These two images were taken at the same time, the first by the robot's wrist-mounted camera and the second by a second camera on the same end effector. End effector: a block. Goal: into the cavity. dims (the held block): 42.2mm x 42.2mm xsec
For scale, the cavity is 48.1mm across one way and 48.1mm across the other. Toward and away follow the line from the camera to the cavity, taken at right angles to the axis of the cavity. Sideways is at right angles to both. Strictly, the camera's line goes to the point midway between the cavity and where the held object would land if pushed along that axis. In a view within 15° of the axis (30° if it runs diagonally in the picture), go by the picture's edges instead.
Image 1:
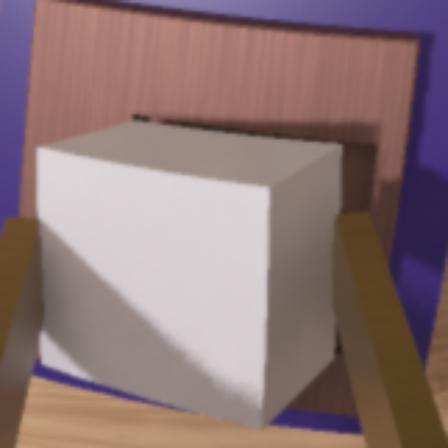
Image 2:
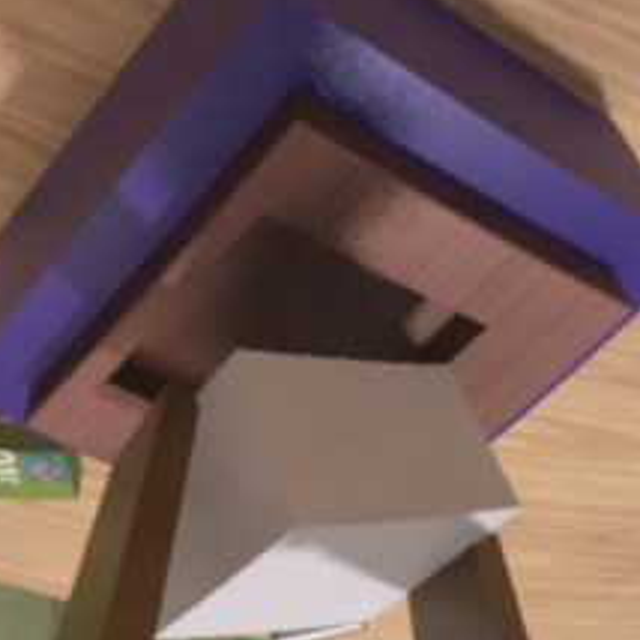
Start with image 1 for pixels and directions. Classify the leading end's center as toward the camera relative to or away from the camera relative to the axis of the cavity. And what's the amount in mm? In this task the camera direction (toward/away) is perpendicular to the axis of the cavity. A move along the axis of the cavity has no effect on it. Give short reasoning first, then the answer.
Image 1: leading end at (230, 239), cavity at (239, 240)
Image 2: leading end at (281, 429), cavity at (295, 360)
Let g be the gap along the axis, d the offset away from image 1's camera, and s the offset to the right in image 1
s ≈ -1.7 mm
In image 1 it looks 0.3 mm out along the axis: 0.42 g + 0.91 d + 0.01 s = 0.3
In image 2 it looks 11.8 mm out along the axis: 0.72 g - 0.38 d - 0.57 s = 11.8
Solving: g = 12.2 mm, d = -5.3 mm
=> 5.3 mm toward
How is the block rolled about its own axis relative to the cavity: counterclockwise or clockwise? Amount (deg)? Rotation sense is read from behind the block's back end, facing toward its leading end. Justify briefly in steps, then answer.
Across its leading end, its midline runs from (229, 336) to (232, 133)
Matched to the cavity, that would run from (218, 333) to (243, 135)
So it's rolled about 6° counterclockwise
=> 6° counterclockwise
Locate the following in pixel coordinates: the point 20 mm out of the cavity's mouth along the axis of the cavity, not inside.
(220, 281)
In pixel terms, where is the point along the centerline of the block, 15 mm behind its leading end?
(189, 263)
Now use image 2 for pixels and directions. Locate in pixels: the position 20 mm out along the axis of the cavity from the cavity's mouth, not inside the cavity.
(303, 447)
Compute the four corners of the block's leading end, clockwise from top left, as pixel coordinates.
(236, 348), (448, 364), (315, 488), (114, 483)
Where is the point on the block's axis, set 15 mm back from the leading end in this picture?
(309, 505)
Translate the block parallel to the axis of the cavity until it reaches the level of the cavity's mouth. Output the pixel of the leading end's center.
(277, 378)
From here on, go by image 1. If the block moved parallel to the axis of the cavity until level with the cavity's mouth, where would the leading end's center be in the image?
(241, 216)
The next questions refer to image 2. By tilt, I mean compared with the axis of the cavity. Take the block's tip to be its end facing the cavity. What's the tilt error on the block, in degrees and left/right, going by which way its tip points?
13° left
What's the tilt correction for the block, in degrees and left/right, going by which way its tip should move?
13° right
